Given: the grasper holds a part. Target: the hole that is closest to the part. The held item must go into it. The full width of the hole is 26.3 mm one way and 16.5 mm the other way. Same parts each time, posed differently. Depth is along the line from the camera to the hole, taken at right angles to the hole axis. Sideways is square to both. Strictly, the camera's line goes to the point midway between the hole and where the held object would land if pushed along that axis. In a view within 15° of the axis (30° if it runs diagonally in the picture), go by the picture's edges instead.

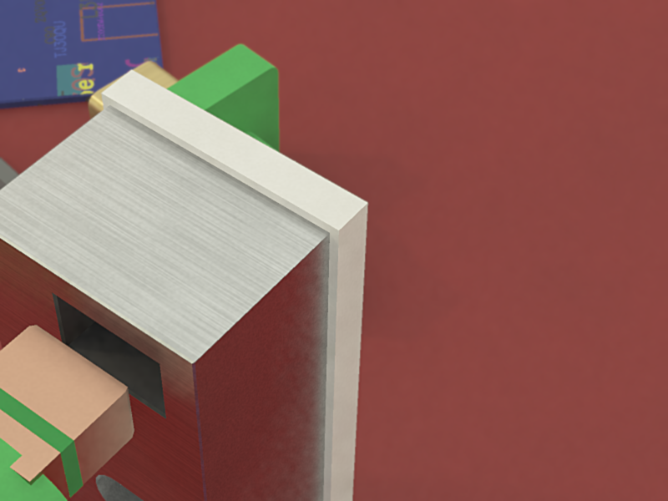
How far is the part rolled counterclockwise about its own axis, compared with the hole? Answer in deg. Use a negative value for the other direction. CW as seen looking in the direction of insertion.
0
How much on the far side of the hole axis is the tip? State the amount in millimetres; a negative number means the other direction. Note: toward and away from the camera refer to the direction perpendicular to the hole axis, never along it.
0.0
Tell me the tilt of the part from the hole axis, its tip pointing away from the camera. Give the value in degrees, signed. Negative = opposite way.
0

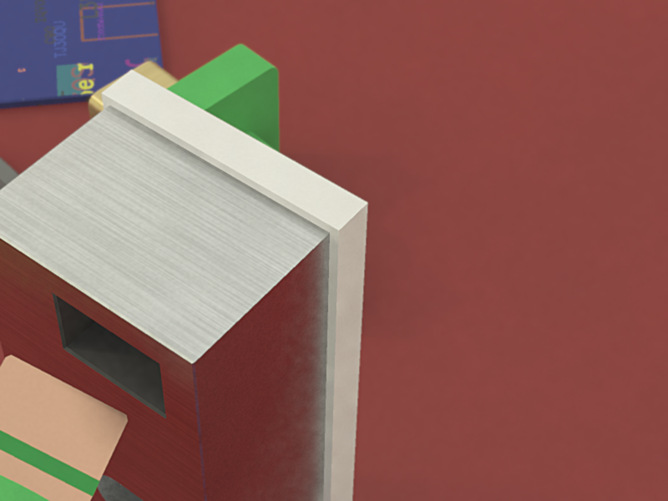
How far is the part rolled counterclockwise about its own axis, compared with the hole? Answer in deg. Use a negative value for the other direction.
-24
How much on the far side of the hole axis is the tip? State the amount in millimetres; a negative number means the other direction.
-3.9
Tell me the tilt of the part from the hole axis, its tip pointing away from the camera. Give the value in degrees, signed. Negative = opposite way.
12

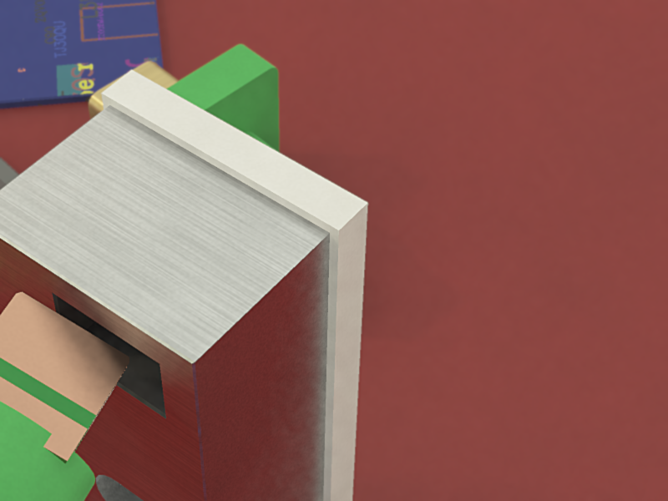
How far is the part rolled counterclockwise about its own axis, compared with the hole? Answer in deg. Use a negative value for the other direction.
-22
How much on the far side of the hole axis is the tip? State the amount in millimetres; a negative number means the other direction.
1.5
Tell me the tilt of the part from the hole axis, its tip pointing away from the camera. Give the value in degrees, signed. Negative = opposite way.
11

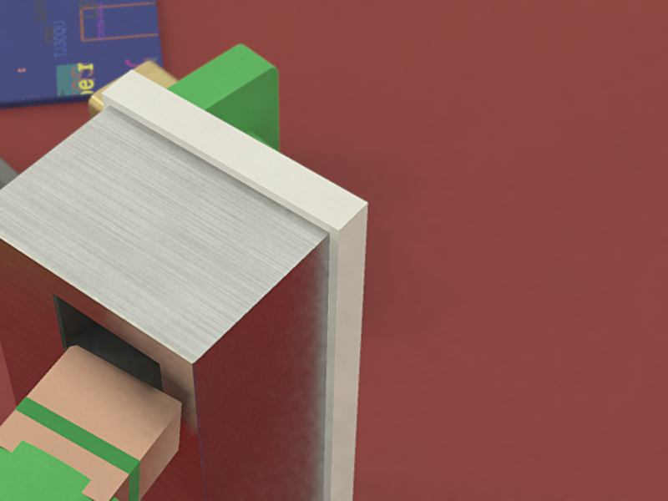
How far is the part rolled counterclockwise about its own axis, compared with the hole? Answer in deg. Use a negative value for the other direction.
-6
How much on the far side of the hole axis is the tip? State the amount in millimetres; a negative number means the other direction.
-2.1
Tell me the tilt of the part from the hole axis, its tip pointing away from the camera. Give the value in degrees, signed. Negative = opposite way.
5

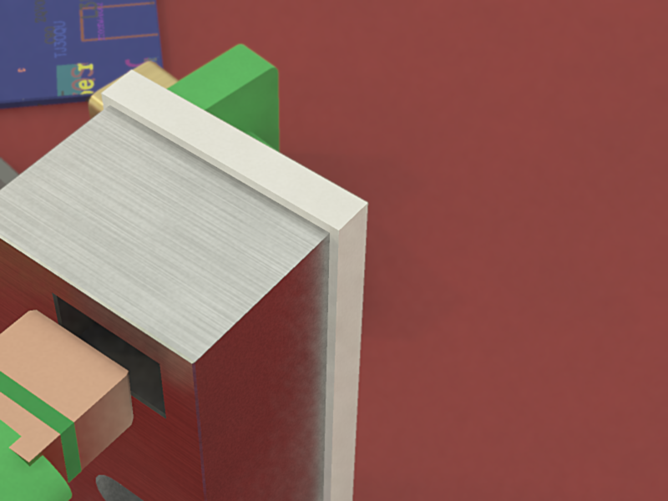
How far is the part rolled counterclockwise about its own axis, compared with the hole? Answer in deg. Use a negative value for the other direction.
1
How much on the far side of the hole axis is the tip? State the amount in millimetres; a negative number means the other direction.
-2.9
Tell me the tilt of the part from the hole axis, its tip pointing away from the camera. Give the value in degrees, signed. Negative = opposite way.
2

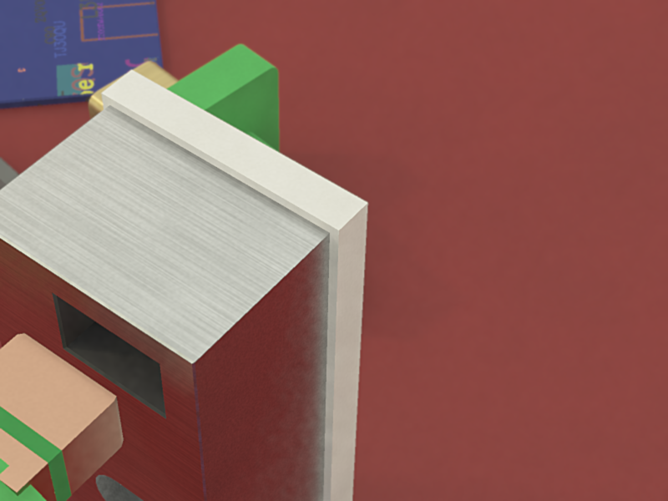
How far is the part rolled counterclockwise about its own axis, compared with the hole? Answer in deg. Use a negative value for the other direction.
0
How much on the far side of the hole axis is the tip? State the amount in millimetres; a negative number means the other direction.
-0.9
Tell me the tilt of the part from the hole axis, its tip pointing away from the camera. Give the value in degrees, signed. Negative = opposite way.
0

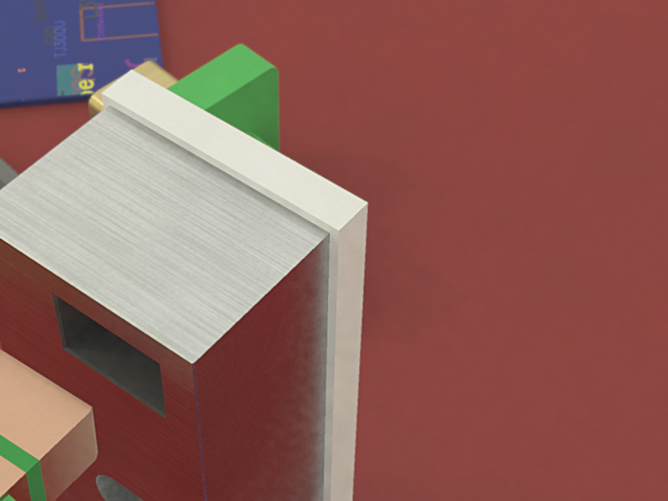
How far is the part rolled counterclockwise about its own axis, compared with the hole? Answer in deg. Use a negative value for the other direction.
0
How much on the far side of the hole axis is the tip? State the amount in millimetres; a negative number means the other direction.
3.3
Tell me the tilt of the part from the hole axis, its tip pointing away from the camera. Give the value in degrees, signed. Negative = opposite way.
4

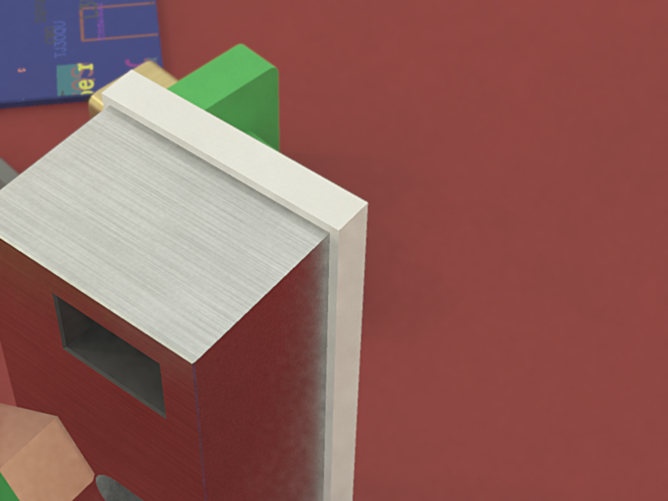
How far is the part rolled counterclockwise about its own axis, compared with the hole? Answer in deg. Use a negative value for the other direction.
32
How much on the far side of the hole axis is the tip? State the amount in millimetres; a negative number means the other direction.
4.3
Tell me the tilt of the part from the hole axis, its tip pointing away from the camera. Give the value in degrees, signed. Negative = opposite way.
0
